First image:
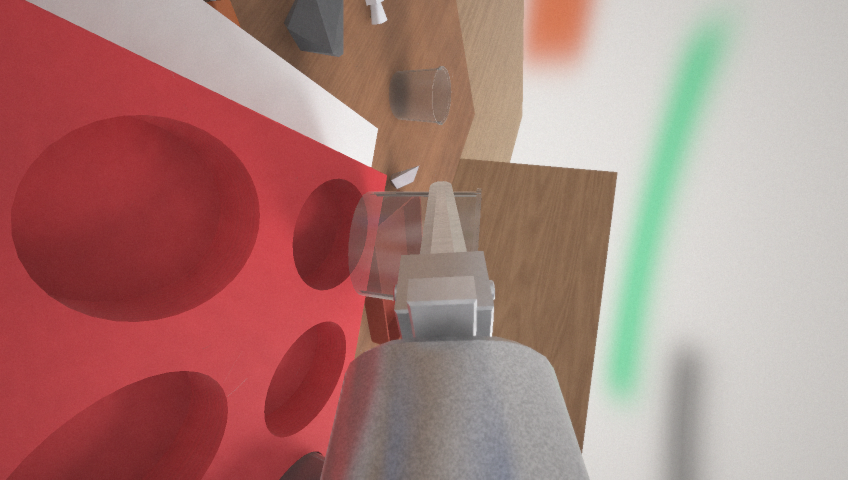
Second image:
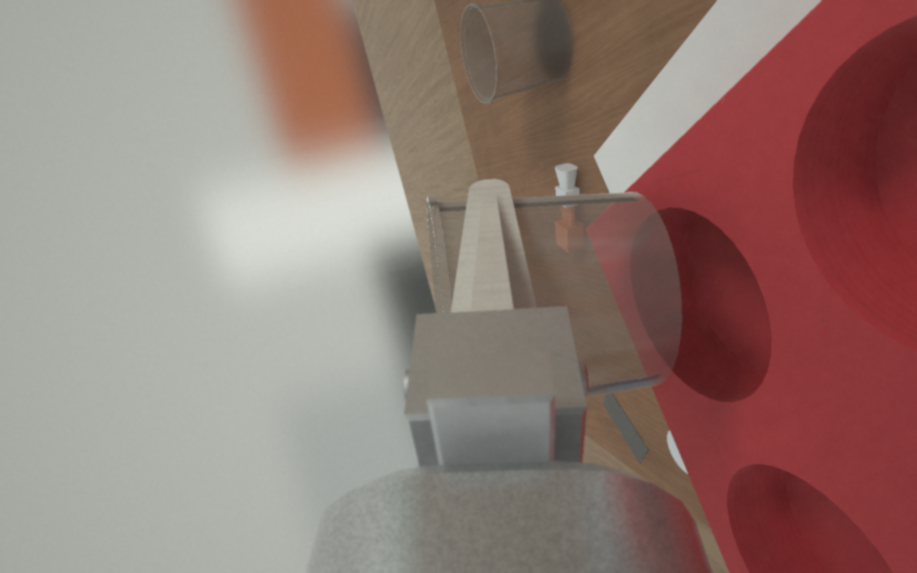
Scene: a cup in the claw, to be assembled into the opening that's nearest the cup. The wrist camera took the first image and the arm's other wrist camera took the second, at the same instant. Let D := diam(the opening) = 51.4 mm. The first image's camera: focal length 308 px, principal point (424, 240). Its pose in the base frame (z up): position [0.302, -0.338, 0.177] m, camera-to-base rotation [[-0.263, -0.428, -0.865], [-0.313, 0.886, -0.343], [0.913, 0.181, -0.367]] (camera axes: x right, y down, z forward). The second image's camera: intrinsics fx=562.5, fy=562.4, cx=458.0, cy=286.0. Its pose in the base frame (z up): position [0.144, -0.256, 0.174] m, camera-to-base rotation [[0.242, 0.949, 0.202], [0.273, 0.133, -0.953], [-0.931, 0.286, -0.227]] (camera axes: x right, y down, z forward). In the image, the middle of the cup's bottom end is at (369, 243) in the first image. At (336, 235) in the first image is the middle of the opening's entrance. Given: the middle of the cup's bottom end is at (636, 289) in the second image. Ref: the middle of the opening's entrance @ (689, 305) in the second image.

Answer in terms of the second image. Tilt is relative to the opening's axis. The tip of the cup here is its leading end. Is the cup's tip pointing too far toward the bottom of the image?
Yes

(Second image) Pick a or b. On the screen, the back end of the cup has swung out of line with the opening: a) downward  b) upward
b

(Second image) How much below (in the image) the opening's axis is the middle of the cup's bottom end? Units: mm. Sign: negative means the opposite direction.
-8.3

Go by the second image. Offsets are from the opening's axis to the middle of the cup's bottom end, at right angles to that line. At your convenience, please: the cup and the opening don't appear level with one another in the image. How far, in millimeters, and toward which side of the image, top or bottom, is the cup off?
Toward the top, 8.3 mm

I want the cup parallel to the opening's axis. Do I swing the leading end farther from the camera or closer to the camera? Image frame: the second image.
farther

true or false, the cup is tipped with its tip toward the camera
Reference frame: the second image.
true
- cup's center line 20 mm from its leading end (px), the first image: (410, 246)
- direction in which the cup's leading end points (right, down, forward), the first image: [-0.99, -0.07, 0.16]
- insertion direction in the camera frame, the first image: [-0.91, -0.18, 0.37]
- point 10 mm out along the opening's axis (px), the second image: (656, 317)
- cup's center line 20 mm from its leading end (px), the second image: (558, 297)
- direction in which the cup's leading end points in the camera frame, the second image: [0.99, -0.11, 0.07]
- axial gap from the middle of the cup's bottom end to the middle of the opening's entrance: 12.9 mm
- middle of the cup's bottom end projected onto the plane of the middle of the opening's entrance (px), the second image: (679, 274)
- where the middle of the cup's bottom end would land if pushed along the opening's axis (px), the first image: (346, 238)
